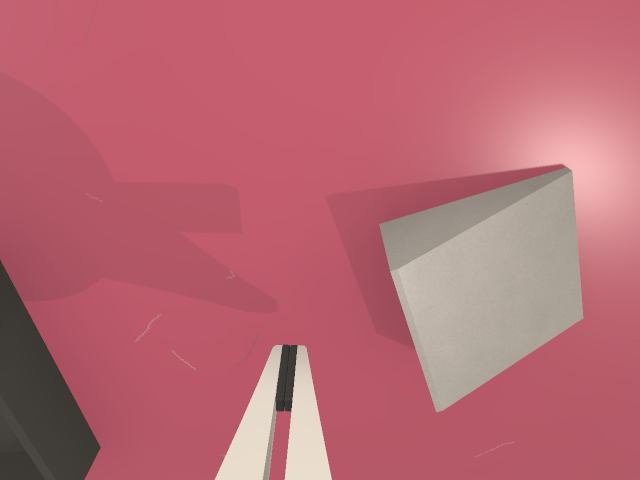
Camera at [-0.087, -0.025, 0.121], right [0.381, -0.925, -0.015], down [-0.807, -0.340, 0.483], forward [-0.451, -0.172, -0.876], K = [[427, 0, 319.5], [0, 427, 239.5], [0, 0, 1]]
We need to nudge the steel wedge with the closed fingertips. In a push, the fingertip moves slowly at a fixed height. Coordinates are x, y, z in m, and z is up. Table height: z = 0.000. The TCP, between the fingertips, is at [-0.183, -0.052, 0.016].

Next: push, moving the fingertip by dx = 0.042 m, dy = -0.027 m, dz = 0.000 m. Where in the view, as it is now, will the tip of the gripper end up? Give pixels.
[425, 277]

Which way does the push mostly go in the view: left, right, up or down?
right

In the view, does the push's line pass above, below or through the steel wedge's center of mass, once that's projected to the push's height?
Above it

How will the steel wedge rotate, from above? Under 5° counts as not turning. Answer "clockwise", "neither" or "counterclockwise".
clockwise
